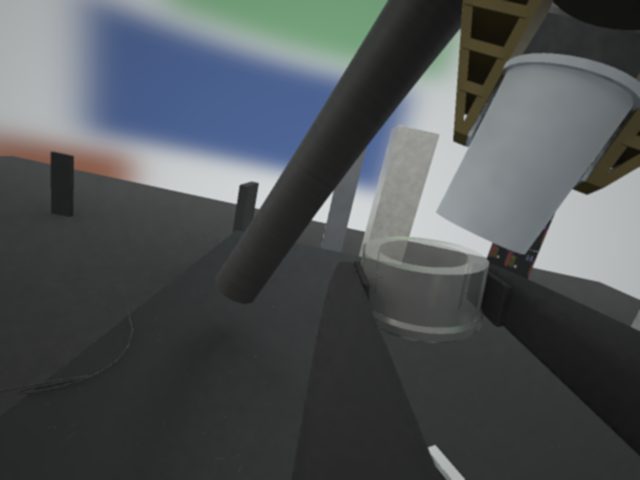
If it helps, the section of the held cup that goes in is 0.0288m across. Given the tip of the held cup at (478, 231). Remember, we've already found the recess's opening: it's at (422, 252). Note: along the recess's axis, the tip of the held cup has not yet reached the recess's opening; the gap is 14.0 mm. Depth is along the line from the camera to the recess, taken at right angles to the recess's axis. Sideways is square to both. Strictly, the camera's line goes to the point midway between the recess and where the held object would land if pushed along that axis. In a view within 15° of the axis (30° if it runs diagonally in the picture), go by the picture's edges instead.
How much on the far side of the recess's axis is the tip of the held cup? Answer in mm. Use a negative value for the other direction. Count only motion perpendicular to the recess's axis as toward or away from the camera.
-14.6

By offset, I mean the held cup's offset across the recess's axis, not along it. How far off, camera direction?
14.6 mm too close to the camera.

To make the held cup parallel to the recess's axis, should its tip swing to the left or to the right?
Right

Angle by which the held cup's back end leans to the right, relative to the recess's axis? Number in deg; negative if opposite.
20

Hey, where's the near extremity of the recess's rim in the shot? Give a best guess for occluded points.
(417, 265)

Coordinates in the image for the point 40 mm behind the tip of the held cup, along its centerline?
(554, 105)

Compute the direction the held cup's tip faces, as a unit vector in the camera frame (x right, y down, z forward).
[-0.38, 0.87, 0.31]

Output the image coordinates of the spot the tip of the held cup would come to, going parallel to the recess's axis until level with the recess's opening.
(470, 271)

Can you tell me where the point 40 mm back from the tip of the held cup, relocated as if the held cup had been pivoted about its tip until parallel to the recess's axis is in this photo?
(502, 95)

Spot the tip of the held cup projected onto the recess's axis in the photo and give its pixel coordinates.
(427, 217)
